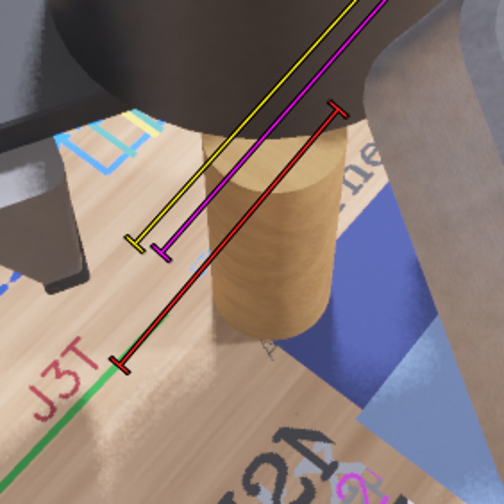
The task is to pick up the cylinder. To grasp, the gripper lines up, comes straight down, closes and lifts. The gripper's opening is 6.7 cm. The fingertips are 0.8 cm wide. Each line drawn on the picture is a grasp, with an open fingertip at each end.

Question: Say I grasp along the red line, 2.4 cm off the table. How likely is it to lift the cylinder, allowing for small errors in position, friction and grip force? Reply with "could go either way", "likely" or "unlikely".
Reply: likely
